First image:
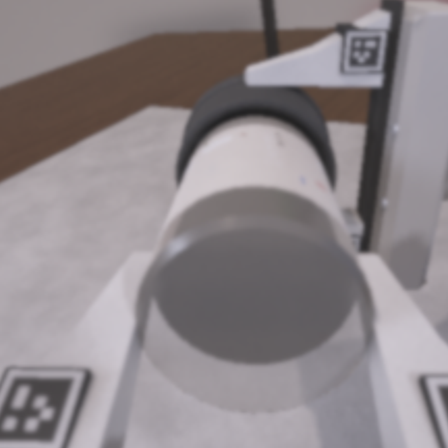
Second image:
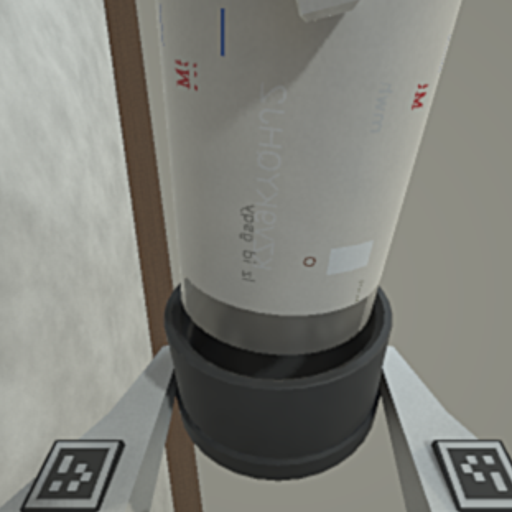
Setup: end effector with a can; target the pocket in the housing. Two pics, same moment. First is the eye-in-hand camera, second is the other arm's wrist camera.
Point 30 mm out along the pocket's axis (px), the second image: [278, 202]
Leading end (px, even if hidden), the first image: [255, 181]
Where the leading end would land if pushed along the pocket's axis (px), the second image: [276, 300]
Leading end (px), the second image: [276, 293]
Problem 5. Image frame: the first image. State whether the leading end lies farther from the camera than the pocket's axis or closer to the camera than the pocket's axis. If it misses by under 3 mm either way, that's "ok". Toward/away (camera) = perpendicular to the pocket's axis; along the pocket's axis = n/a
ok
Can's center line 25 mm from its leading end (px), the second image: [284, 213]
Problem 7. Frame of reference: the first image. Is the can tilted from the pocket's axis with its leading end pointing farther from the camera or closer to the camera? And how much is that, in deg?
4.7° farther
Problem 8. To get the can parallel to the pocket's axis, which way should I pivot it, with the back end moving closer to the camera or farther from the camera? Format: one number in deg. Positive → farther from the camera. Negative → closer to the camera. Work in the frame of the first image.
4.7
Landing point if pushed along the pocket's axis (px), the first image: [255, 179]
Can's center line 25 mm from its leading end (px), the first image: [255, 207]
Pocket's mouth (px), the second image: [278, 300]
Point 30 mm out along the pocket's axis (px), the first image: [255, 215]
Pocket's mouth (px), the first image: [255, 178]
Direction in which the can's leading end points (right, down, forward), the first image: [0.03, -0.38, 0.93]
